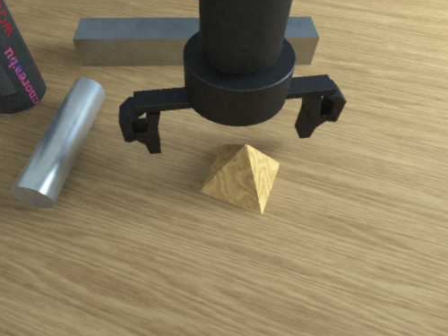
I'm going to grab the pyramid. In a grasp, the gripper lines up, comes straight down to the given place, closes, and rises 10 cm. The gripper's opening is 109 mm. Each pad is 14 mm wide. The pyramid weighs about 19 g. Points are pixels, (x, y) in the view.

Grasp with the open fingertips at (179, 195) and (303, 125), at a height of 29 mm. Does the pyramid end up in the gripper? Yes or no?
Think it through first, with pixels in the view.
Way in: clear.
The fingers overlap it by 10 mm from their tips.
They meet a corner or a slope.
That's too steep for friction to hold.
Answer: No
